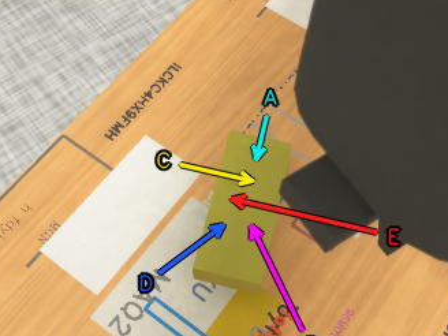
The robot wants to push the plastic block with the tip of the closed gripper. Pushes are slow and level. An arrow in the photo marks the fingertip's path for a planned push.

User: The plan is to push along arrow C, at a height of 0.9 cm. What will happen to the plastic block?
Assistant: It slides, and turns clockwise by about 30° (seen from above).
